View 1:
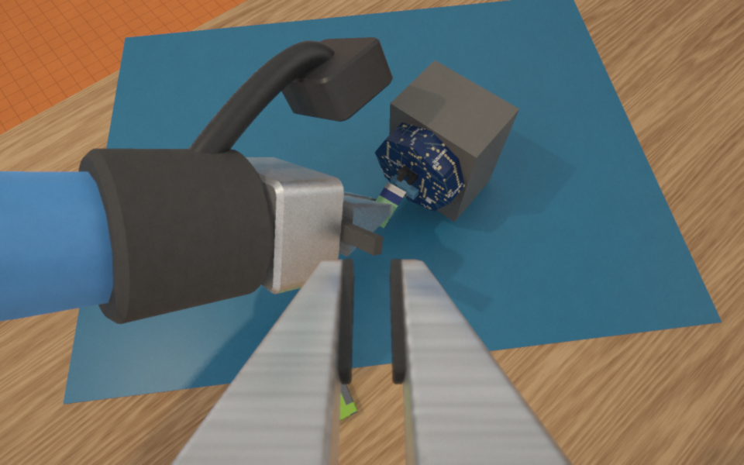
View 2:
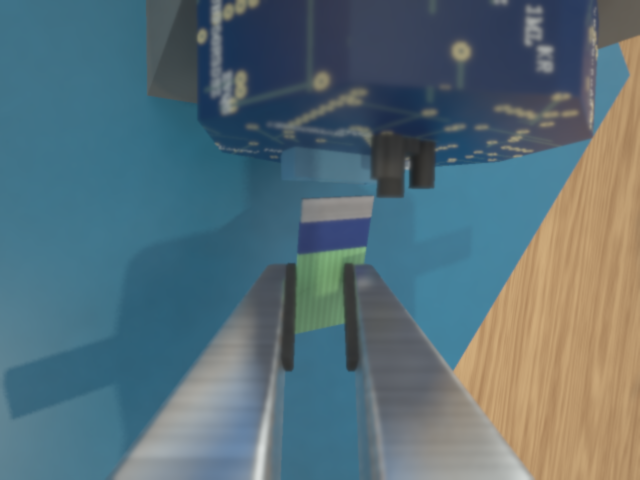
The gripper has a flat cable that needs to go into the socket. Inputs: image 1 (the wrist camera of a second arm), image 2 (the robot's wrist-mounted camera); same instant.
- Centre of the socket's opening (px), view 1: [402, 189]
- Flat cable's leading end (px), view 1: [396, 187]
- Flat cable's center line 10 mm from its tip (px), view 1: [388, 200]
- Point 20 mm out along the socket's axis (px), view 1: [382, 210]
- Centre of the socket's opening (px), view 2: [334, 181]
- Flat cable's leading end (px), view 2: [339, 197]
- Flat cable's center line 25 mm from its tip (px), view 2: [325, 319]
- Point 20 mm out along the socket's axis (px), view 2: [332, 287]
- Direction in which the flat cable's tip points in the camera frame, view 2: [0.09, -0.93, -0.36]
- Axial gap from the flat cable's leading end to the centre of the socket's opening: 3.2 mm
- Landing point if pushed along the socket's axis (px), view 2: [339, 178]
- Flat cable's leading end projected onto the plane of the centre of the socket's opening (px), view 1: [399, 183]
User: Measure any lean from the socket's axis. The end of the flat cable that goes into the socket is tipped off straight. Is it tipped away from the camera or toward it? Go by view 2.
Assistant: toward
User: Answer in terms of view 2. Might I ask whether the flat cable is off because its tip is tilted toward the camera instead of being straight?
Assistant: Yes
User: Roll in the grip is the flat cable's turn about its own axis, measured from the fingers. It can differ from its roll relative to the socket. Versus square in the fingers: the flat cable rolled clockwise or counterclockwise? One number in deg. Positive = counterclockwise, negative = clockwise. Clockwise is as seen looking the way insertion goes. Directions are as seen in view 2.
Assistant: -26.4
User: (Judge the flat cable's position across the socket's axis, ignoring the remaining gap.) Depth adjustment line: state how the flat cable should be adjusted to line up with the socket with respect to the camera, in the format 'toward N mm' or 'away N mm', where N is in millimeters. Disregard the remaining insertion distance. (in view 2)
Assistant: away 5.3 mm
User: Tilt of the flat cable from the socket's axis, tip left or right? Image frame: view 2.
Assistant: Right
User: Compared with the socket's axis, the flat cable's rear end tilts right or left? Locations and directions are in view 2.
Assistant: Left
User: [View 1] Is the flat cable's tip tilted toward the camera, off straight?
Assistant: Yes.
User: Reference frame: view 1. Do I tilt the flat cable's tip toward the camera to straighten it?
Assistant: No.
